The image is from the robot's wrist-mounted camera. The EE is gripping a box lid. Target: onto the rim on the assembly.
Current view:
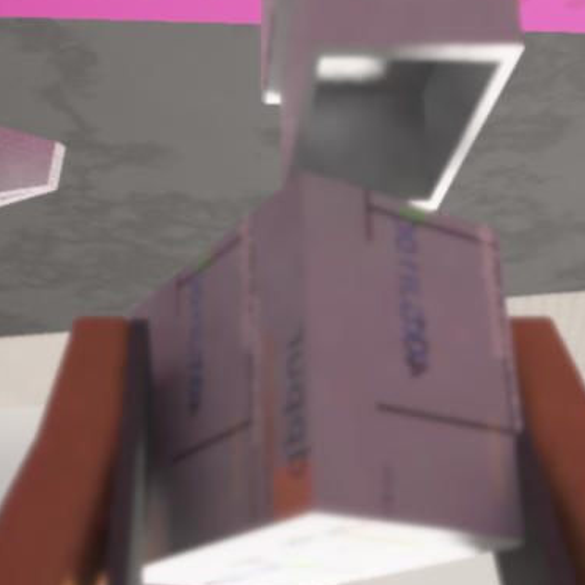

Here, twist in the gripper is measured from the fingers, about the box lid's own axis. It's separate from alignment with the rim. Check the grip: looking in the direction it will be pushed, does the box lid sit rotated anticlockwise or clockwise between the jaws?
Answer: It sits rotated clockwise between the jaws.
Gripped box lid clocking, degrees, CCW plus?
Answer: -29°
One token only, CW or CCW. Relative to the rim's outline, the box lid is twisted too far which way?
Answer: CW
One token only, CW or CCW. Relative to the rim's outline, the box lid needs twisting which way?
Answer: CCW
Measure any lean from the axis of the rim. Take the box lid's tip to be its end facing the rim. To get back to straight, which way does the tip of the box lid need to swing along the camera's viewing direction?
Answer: Toward the camera
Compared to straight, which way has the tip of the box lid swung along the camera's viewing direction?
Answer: Away from the camera
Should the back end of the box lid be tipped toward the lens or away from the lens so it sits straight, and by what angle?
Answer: Away from the lens, 6°
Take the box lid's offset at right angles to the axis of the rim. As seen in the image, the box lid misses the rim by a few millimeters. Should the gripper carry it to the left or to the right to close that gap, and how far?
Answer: To the right, 10.7 mm
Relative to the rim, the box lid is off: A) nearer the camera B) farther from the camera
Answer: B
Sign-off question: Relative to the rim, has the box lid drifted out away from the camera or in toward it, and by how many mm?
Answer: Out away from the camera, 12.0 mm
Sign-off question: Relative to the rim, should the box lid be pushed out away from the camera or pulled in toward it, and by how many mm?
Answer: In toward the camera, 12.0 mm
